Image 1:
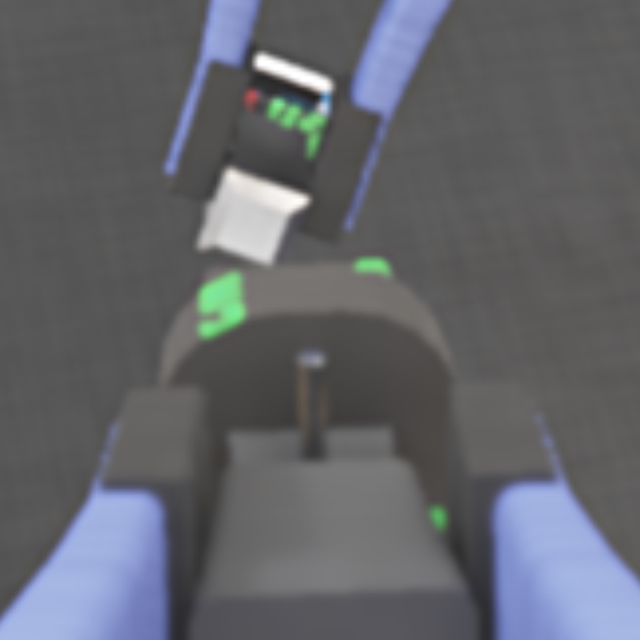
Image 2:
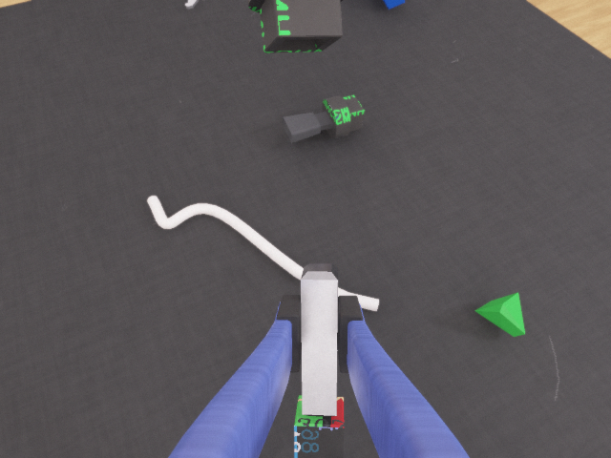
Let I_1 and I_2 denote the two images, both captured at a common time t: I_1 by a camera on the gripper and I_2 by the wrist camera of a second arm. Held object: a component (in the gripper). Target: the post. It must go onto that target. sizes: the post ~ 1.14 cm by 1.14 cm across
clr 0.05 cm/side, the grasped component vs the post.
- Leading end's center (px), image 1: (298, 350)
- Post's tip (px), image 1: (252, 228)
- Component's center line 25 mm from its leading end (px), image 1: (312, 468)
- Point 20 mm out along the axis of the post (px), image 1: (247, 267)
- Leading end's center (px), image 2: (301, 45)
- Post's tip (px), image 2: (319, 267)
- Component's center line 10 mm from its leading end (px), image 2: (298, 5)
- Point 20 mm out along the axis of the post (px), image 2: (319, 205)
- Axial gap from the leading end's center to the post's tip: 65 mm
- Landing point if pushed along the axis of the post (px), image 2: (304, 273)
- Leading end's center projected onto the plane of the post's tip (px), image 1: (301, 201)

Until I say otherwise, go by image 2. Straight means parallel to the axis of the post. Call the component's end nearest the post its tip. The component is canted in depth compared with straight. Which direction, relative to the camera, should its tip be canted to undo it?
Away from the camera

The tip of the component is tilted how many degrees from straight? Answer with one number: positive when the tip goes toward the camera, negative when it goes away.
+5°

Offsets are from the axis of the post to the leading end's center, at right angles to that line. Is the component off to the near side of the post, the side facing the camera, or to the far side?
near

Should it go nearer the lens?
No

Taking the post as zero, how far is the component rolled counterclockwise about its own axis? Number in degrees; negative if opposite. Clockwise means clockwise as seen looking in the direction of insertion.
22

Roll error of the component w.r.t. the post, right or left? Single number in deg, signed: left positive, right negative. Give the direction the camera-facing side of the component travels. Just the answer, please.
-22

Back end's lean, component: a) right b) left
b

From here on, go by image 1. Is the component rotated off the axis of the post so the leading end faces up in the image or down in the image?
Up

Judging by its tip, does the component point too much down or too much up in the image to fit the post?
up
